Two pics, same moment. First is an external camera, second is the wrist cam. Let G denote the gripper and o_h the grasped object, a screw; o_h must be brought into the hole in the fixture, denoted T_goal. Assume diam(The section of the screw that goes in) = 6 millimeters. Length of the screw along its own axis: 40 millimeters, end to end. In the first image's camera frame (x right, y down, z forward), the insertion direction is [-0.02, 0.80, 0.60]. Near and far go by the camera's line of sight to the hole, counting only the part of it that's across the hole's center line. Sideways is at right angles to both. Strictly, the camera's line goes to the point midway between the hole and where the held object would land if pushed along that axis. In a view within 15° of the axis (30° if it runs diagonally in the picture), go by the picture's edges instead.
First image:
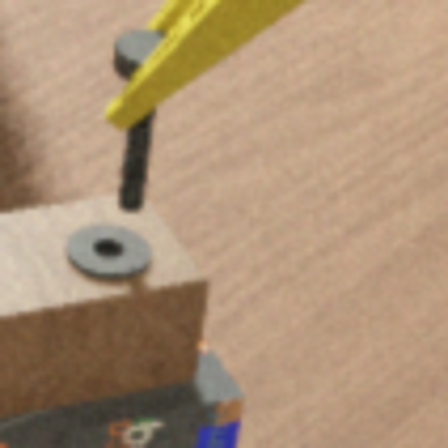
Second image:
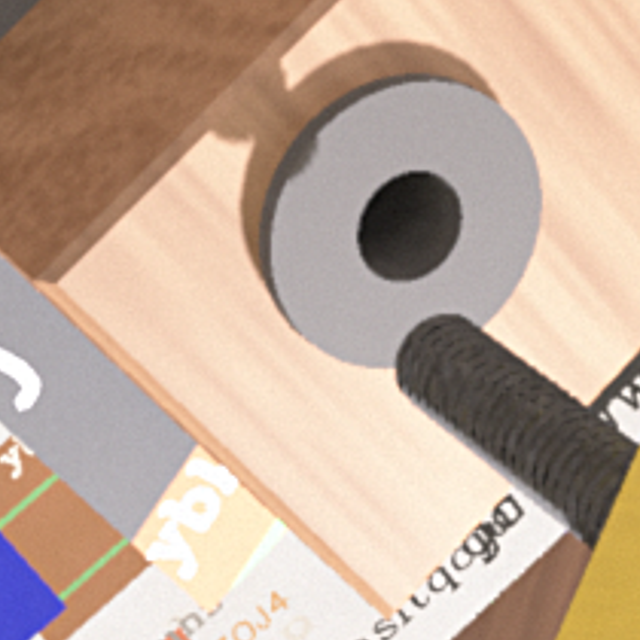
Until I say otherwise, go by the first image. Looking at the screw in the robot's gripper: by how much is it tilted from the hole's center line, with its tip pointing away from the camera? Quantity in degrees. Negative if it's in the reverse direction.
-0.7

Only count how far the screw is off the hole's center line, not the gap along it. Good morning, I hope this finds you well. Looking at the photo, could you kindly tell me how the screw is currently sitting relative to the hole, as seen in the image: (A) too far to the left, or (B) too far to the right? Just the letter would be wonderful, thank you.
B

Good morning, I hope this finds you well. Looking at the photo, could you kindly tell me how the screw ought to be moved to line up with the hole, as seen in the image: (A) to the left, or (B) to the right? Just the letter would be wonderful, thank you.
A

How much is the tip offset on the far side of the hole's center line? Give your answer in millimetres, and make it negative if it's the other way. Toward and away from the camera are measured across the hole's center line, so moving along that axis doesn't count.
4.3

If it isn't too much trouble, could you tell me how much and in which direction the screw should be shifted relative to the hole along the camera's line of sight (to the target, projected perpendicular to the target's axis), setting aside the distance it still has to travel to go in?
4.3 mm toward the camera

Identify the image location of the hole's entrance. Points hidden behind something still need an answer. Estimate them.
[108, 248]

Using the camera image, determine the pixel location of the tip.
[130, 206]

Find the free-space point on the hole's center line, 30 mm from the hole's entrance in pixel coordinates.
[122, 131]

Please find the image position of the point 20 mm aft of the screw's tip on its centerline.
[140, 127]

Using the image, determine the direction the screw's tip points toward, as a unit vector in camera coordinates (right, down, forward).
[-0.03, 0.81, 0.59]

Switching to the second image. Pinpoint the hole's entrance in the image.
[410, 226]

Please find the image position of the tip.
[436, 358]

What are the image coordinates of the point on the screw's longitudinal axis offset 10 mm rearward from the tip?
[519, 422]

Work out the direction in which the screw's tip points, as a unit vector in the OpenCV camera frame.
[-0.55, -0.26, 0.79]

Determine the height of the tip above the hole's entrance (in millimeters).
8.5 mm

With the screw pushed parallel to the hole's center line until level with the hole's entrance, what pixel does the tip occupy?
[372, 310]

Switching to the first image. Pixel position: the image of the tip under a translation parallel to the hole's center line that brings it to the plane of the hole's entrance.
[126, 238]
